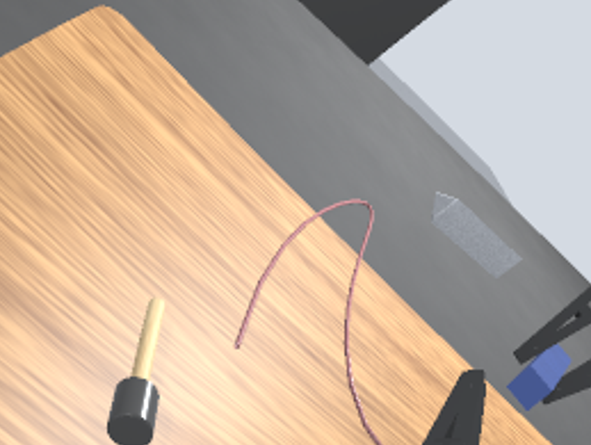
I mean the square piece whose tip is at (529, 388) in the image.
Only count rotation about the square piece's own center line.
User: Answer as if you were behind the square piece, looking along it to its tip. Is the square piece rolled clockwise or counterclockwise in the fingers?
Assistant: clockwise
